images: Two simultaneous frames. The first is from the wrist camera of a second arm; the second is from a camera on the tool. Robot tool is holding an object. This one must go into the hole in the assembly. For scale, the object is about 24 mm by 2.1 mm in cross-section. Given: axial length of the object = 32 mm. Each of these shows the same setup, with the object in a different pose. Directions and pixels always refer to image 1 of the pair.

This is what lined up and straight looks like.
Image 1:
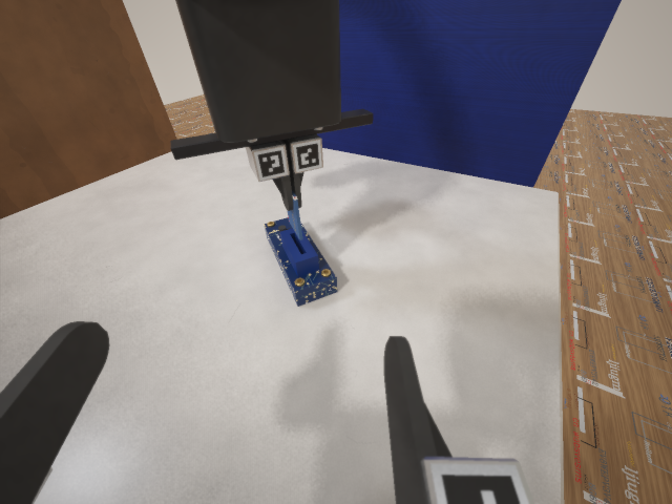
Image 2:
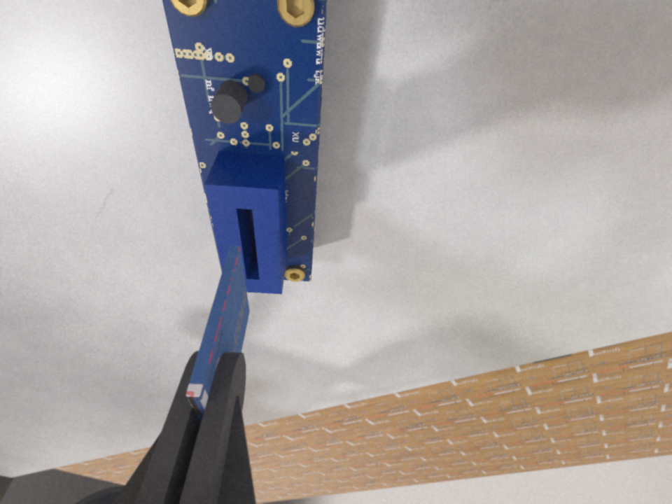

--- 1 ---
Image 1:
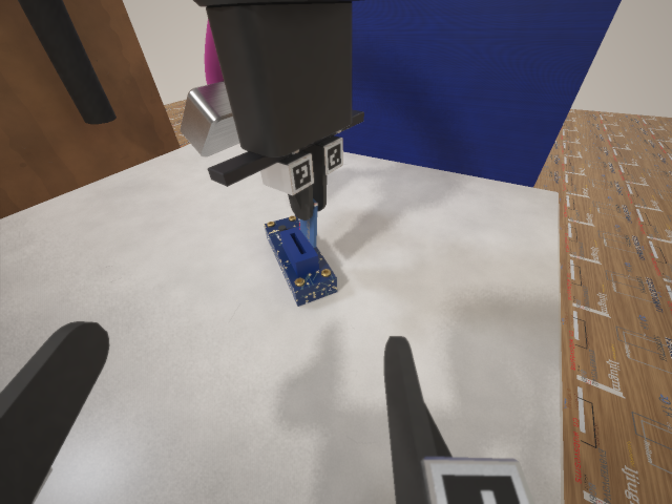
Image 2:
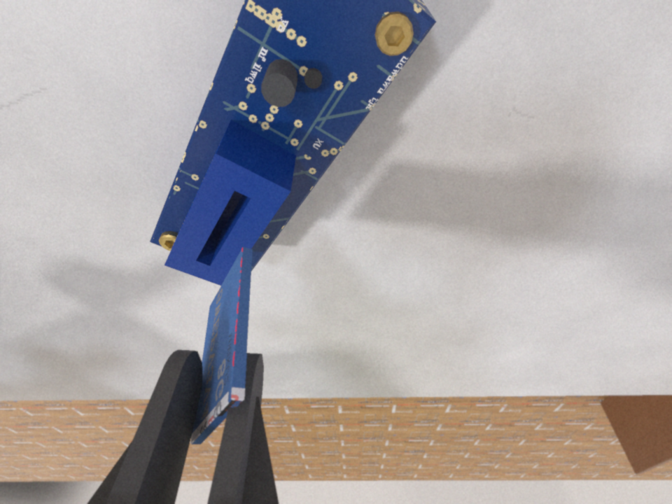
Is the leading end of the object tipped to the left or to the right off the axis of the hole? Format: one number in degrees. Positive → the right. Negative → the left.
-6
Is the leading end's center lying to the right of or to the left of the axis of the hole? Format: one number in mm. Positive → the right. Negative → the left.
7.4
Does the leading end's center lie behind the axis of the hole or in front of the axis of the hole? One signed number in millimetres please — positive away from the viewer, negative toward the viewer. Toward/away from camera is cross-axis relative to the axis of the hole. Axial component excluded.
-4.7
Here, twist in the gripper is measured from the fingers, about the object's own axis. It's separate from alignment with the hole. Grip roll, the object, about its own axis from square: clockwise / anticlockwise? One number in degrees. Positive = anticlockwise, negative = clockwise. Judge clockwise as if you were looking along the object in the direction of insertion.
-26
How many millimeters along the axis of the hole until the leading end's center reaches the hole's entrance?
6.8 mm

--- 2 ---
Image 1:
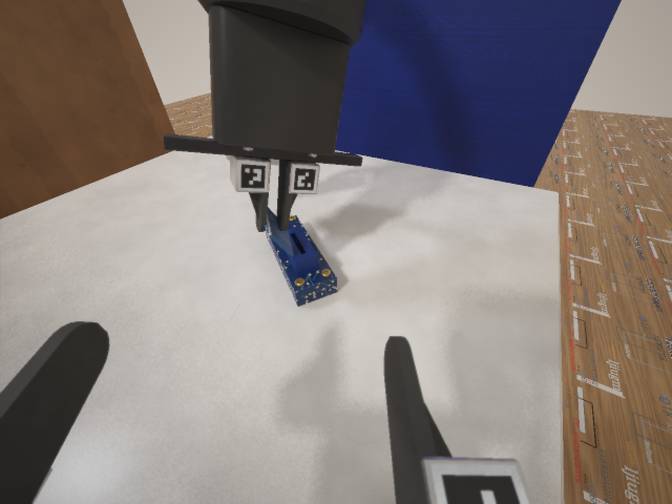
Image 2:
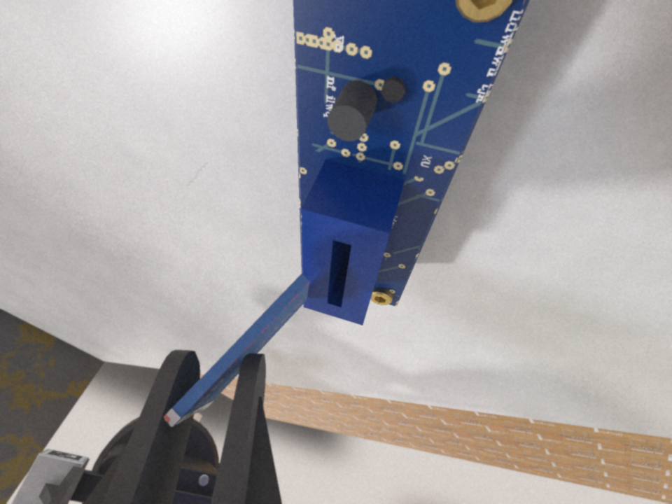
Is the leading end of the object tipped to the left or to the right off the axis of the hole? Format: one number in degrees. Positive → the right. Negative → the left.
21
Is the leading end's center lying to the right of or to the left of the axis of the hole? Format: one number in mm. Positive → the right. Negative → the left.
-5.6
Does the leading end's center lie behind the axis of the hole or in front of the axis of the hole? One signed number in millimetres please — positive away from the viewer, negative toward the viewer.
-2.6
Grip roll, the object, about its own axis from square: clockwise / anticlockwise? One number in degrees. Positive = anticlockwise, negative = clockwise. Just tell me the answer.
-2
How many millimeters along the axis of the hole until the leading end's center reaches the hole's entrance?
4.0 mm
